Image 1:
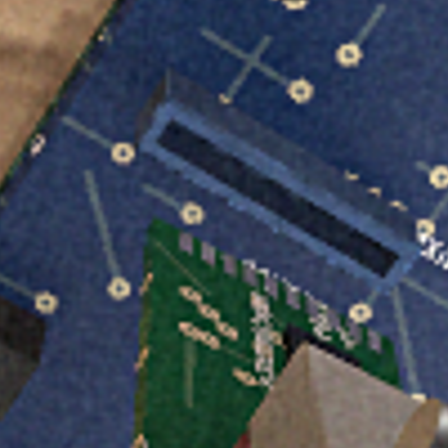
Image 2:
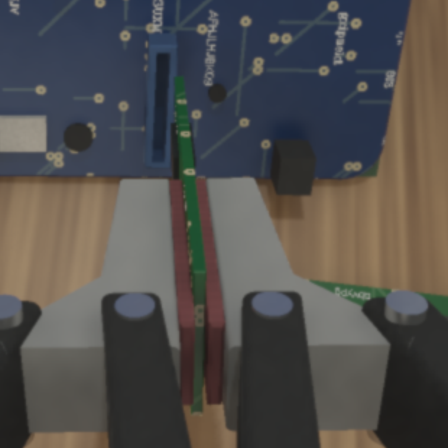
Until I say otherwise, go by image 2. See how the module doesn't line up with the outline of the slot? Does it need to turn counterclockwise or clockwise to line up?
clockwise
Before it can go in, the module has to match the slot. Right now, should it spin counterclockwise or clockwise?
clockwise
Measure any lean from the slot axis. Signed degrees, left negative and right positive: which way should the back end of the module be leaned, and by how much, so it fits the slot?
+2°
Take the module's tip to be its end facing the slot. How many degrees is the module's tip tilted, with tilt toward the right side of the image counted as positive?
2°
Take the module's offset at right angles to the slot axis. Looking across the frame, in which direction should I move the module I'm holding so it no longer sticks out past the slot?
To the left.
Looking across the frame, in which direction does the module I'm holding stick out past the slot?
To the right.
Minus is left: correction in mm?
-3 mm
